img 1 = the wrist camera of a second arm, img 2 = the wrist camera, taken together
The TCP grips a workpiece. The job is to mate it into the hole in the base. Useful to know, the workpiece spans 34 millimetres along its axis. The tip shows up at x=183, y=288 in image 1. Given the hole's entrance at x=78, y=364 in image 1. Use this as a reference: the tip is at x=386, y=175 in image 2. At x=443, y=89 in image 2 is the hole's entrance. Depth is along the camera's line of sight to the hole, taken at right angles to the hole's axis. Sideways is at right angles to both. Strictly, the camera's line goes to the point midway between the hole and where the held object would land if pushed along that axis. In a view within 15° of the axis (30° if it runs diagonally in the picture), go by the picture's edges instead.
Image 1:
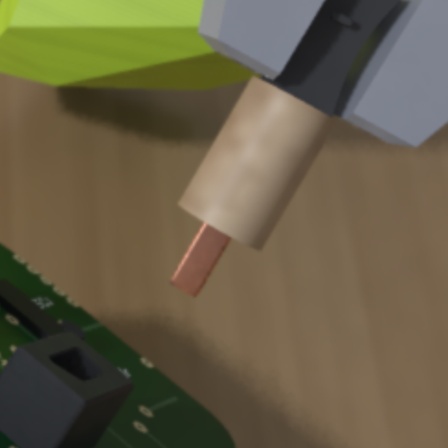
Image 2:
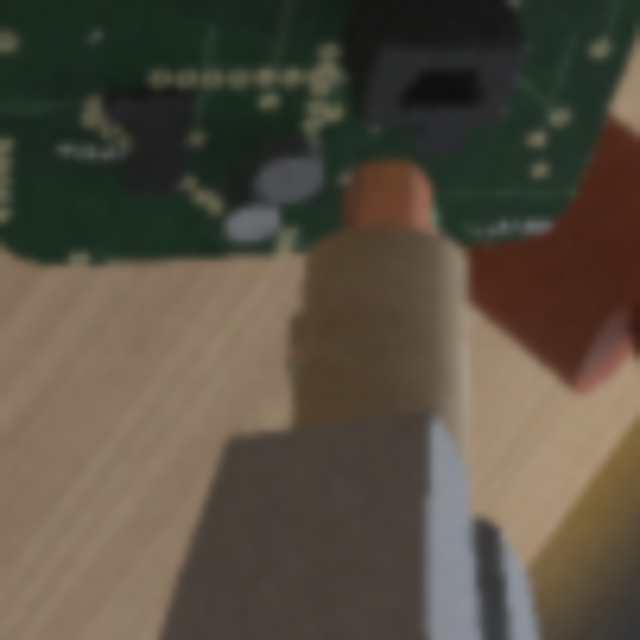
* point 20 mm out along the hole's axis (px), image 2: x=520, y=316
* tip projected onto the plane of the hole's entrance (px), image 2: x=356, y=66
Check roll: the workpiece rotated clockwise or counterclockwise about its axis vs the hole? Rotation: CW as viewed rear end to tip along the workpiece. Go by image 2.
counterclockwise
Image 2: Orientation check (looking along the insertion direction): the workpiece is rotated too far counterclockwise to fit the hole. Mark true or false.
True
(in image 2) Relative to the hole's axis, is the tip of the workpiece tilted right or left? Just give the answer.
right
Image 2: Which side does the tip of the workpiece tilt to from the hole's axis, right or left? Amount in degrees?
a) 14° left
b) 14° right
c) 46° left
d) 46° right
b
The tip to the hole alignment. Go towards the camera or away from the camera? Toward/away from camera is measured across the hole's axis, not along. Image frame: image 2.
away
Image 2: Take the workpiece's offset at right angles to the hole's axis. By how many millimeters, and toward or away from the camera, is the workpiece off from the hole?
5 mm toward the camera.
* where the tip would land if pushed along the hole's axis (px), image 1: x=129, y=369
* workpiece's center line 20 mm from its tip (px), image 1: x=289, y=108
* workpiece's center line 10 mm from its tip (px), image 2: x=383, y=310
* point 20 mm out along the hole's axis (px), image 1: x=187, y=196
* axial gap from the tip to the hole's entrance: 10 mm
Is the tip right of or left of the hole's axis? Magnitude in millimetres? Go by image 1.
right, 4 mm
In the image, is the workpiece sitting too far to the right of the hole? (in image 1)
Yes
